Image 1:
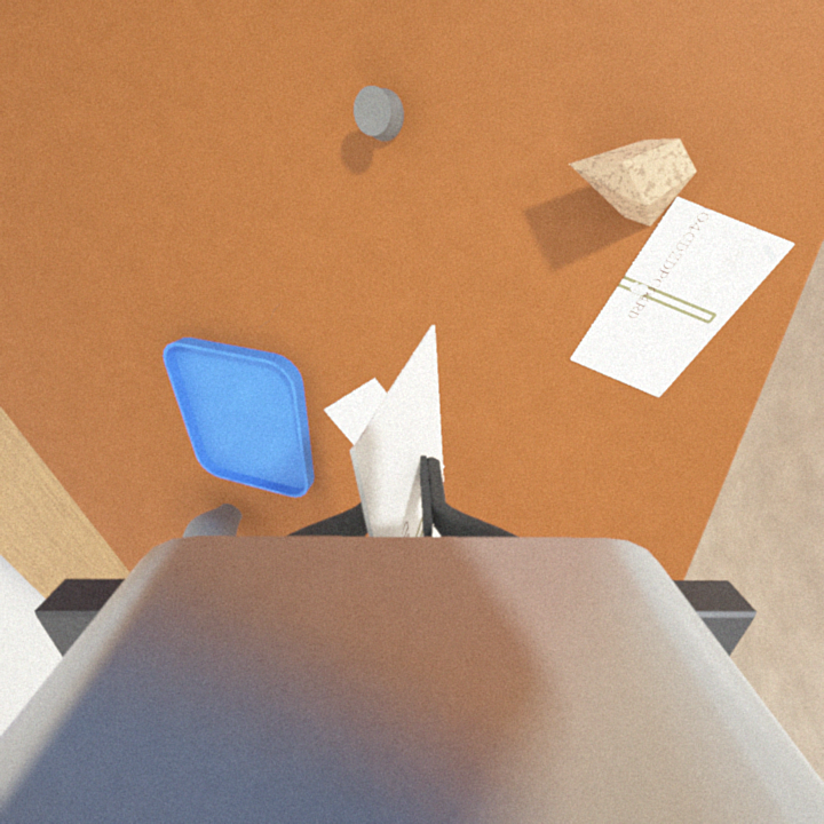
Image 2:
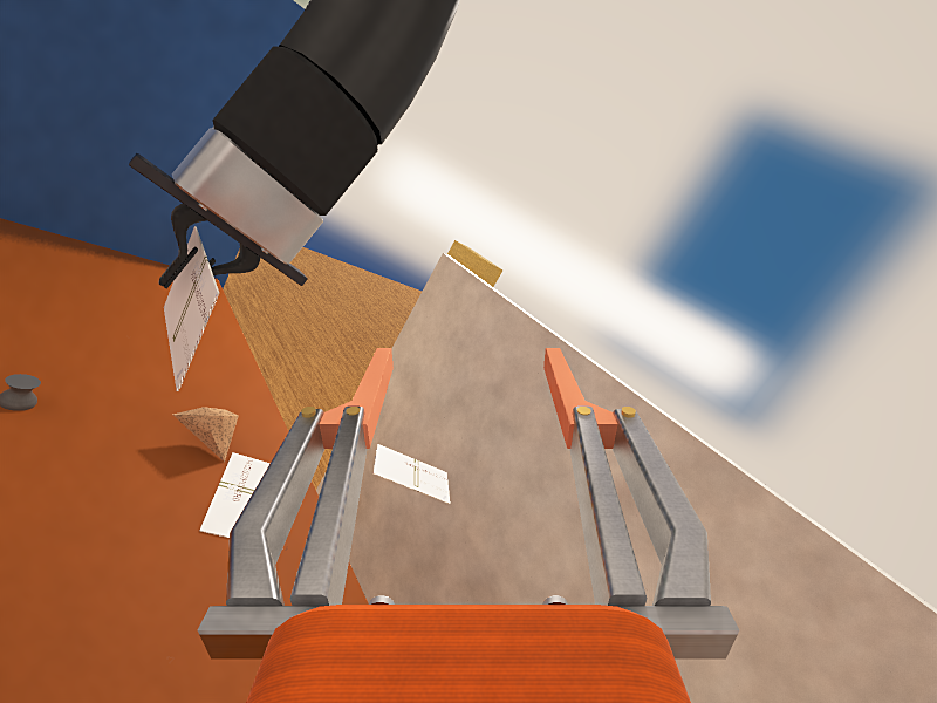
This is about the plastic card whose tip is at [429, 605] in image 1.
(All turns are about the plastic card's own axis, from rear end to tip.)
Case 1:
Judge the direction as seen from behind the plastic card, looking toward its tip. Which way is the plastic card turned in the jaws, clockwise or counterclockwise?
clockwise

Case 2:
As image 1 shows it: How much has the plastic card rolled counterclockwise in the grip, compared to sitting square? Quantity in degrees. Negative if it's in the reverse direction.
-16
